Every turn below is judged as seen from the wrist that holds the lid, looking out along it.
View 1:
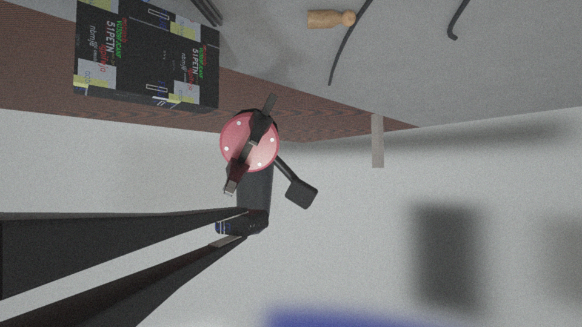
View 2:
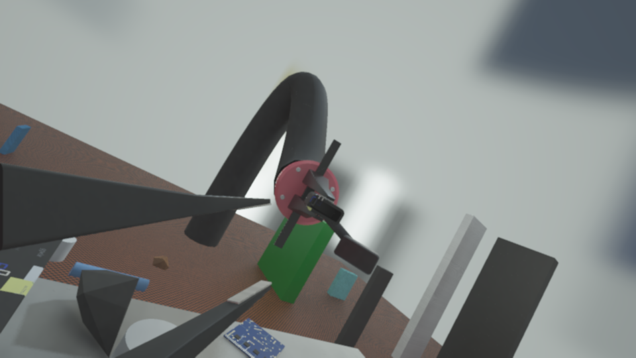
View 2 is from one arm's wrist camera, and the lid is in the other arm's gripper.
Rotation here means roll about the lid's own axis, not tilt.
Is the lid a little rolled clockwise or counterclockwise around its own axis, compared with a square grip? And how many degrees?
1 degree counterclockwise
